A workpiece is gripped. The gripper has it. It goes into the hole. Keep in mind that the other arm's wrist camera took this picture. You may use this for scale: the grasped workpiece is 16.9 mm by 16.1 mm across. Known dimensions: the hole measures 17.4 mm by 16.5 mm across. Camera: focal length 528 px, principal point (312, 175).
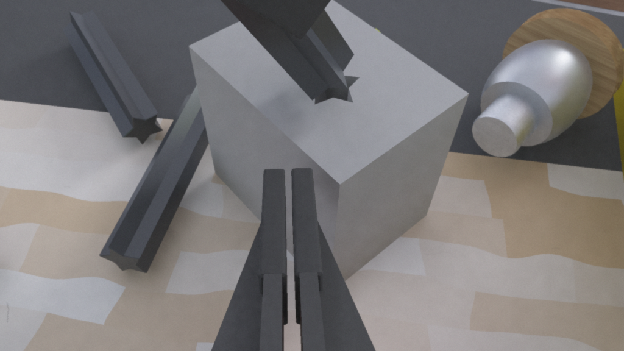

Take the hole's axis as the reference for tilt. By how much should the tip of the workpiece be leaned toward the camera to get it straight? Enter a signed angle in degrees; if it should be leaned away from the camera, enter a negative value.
17.1°
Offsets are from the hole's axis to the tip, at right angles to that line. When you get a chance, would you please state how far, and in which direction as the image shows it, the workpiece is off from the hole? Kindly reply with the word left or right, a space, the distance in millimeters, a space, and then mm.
left 1.3 mm
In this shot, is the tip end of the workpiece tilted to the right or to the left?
It's tilted to the right.
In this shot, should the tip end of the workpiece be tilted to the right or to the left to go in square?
It should be tilted to the left.
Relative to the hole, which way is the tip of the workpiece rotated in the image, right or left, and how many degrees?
Right, 24.8 degrees
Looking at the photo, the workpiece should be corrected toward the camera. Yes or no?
No
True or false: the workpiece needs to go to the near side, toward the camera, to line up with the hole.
False
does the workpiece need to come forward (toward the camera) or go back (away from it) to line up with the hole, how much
back, 1.4 mm
